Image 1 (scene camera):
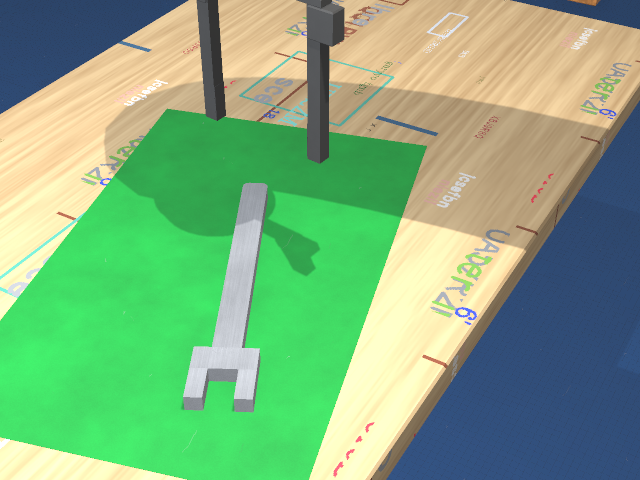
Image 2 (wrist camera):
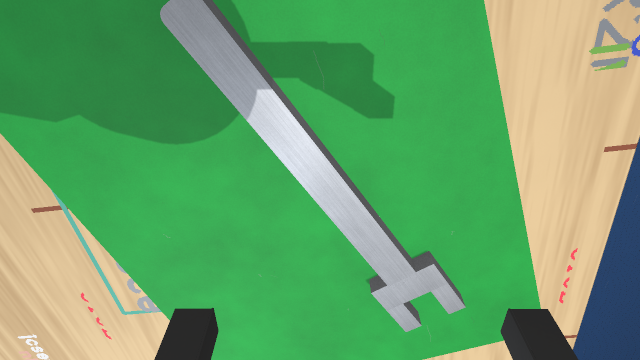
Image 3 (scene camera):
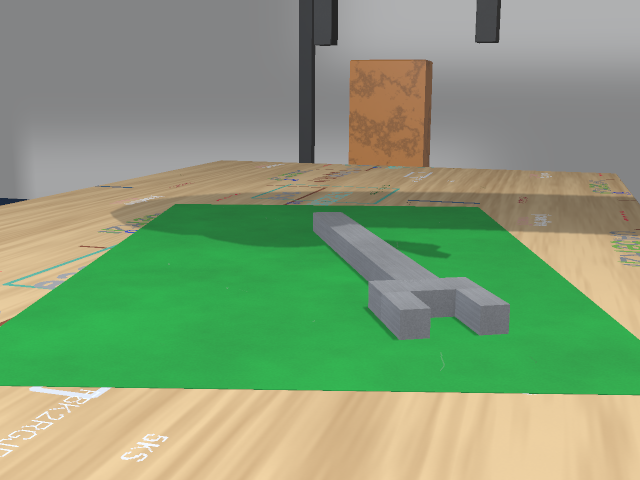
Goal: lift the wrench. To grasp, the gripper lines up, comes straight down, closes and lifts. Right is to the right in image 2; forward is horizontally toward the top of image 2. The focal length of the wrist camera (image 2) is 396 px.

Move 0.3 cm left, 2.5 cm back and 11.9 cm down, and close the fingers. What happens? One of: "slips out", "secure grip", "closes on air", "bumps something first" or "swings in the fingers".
swings in the fingers
